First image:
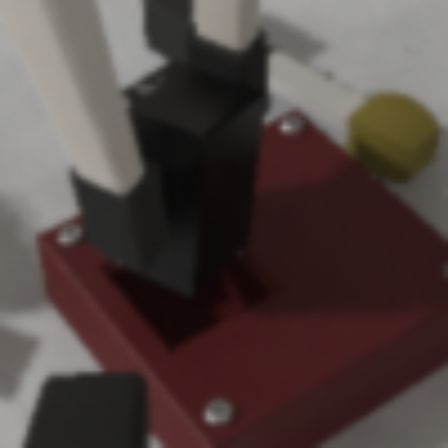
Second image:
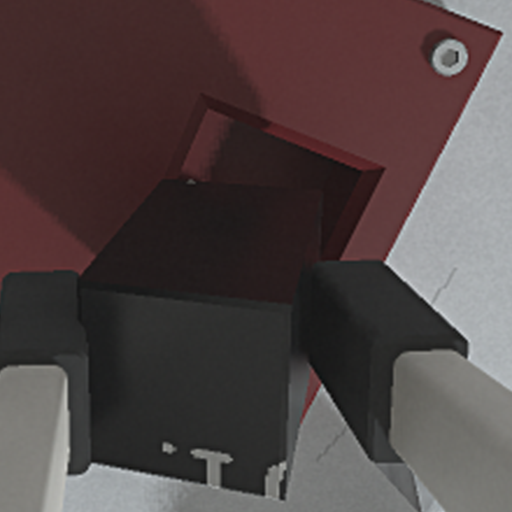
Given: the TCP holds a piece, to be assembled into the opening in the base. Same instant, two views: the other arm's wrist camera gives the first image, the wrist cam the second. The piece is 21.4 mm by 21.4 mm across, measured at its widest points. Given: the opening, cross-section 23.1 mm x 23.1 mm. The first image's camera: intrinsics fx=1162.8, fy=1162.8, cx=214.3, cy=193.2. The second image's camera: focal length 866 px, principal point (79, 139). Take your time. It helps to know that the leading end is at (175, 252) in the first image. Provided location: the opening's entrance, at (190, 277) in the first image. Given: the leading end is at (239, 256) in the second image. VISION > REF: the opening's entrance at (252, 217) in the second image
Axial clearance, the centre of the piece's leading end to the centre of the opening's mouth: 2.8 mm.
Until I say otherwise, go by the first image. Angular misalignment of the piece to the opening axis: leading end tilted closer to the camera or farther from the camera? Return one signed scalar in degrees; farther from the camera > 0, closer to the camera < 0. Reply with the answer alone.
-12
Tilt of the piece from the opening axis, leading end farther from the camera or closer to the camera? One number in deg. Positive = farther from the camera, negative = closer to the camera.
-12
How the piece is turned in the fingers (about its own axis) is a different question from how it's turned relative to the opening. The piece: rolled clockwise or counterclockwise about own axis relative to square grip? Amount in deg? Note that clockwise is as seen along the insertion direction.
1° counterclockwise
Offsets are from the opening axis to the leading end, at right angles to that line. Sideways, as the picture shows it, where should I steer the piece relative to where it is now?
Further right
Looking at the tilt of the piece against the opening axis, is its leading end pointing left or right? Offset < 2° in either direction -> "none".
Left
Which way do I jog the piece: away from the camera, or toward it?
toward
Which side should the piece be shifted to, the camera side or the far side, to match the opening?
The camera side, 4.3 mm.
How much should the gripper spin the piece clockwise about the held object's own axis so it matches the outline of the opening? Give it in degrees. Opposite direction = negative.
23
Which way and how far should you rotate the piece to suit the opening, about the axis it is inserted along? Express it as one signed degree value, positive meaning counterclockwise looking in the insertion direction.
-23°
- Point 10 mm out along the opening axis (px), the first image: (189, 243)
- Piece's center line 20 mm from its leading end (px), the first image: (182, 167)
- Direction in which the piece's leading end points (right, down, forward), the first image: [-0.08, 0.84, 0.54]
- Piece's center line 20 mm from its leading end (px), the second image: (210, 321)
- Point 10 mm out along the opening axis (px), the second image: (258, 242)
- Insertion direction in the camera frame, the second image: [0.11, -0.23, 0.97]
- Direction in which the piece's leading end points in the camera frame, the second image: [0.34, -0.25, 0.91]
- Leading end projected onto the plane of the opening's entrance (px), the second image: (238, 249)
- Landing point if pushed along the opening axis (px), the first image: (176, 262)
